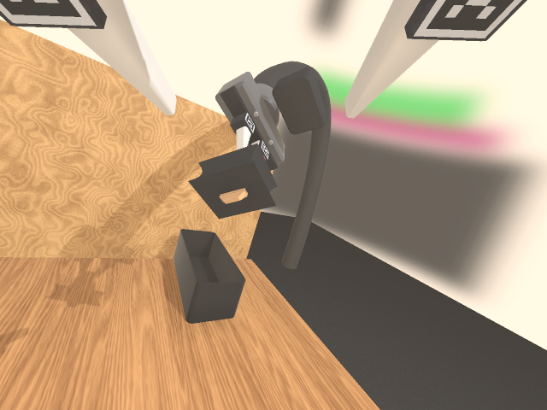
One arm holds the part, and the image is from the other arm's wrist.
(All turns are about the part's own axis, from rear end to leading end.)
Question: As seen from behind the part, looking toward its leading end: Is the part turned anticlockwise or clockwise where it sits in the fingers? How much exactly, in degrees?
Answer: 5 degrees anticlockwise
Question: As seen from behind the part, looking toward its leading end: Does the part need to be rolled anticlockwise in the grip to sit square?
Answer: No
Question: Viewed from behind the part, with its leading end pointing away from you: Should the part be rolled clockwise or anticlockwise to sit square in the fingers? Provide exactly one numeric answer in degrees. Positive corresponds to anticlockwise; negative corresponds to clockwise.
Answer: -5
